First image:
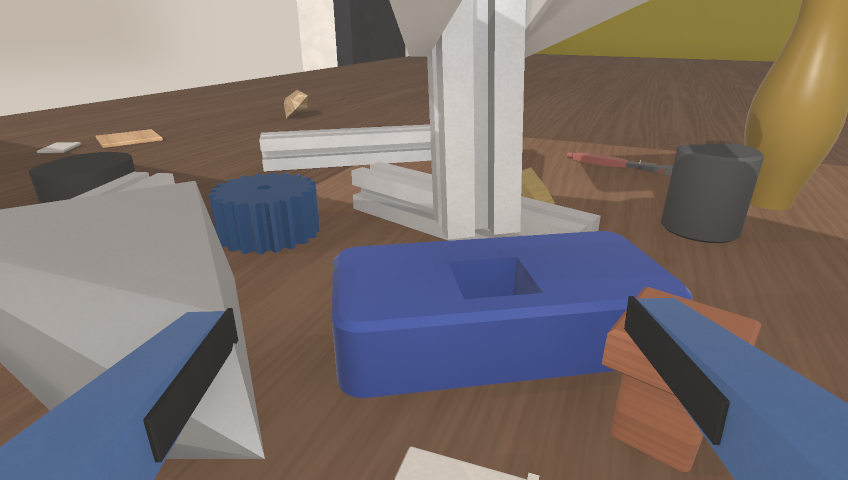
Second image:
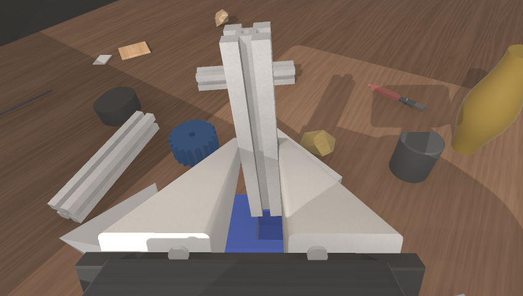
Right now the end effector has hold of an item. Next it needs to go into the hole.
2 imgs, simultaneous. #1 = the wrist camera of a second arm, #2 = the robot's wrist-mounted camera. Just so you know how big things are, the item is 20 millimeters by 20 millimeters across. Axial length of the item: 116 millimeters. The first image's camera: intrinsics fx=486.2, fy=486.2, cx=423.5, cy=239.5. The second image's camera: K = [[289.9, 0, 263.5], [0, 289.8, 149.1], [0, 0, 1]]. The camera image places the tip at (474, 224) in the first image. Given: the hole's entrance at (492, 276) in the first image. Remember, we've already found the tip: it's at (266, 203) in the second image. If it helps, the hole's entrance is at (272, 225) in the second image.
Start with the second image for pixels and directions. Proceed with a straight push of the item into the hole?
No. Tilt the item's upper end 4.9° toward the camera, pivoting on its tip. Shift the item 2.8 mm right and 9.4 mm toward the camera. Then guide it straight in.
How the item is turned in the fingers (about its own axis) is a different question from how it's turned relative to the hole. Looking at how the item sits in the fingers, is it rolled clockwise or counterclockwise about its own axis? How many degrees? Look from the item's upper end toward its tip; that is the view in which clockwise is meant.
0.3° clockwise
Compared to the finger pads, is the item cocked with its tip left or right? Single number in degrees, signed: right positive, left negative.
3.7
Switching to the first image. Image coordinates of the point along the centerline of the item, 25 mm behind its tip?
(473, 135)
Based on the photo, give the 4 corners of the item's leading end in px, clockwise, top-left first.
(433, 217), (497, 211), (520, 231), (448, 239)
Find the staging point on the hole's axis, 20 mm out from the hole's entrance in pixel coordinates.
(497, 209)
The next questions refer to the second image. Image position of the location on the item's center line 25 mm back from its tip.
(263, 179)
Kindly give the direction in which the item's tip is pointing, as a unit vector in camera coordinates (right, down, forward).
[0.08, 0.74, 0.67]
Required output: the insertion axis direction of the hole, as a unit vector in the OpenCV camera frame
[0.05, 0.68, 0.73]
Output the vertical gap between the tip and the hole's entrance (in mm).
12.3
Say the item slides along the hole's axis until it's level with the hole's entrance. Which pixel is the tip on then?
(267, 213)
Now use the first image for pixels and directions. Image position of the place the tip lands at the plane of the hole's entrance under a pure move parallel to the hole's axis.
(472, 262)
